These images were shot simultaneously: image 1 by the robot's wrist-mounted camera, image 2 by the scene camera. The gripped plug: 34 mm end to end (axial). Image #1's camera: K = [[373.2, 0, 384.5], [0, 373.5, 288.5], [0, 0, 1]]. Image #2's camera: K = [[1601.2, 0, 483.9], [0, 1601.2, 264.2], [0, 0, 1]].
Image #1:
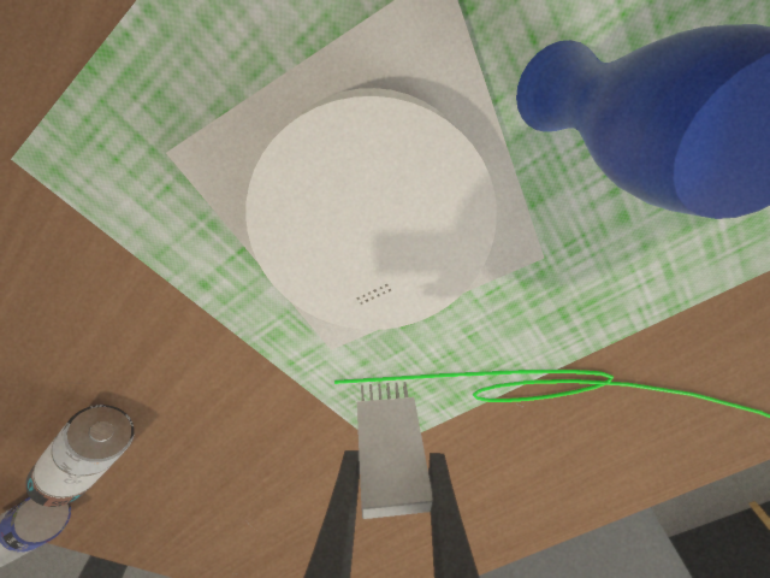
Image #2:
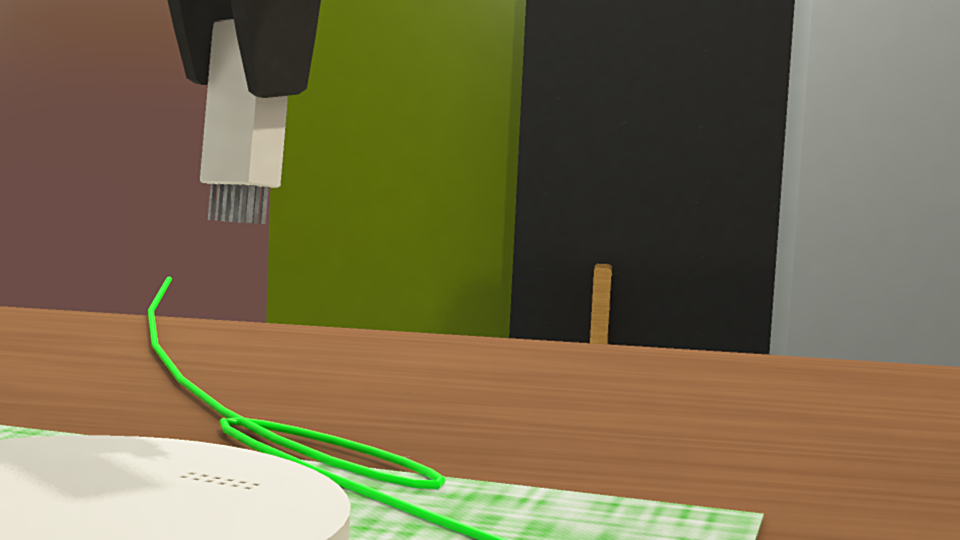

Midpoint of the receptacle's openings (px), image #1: (373, 294)
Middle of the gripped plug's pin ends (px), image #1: (383, 386)
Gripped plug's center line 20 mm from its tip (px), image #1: (390, 451)
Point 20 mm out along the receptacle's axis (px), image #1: (373, 327)
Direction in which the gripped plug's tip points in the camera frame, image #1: [-0.10, -0.64, 0.76]
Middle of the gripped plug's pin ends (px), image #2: (236, 222)
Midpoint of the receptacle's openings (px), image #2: (219, 480)
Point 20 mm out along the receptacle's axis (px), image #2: (222, 364)
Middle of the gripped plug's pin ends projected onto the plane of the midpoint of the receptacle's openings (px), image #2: (229, 473)
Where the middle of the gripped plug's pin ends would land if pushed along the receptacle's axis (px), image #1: (381, 301)

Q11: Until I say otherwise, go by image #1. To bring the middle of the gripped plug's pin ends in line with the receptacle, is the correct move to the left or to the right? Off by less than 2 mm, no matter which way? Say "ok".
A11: Left

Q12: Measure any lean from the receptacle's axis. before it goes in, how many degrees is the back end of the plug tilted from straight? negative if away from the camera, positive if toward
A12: -6°

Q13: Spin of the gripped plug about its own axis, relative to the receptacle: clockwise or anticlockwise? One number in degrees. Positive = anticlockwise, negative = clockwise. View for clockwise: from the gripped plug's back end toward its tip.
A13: -28

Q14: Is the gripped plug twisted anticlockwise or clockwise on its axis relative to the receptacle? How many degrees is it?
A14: Clockwise, 28°

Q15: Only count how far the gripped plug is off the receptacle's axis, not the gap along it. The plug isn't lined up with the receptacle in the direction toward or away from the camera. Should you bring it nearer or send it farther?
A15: Nearer

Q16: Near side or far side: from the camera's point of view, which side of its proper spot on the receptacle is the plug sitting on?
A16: Far side

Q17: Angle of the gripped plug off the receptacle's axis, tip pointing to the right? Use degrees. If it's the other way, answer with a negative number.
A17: -4

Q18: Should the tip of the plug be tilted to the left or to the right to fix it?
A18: The tip should be tilted to the right.

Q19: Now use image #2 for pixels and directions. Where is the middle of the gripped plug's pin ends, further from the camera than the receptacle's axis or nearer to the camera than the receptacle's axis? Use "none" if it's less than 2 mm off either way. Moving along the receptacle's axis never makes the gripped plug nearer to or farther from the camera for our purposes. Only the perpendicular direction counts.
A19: Further

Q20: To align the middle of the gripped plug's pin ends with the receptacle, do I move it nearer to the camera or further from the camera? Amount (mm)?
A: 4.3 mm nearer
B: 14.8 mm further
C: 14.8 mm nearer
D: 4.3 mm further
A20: A
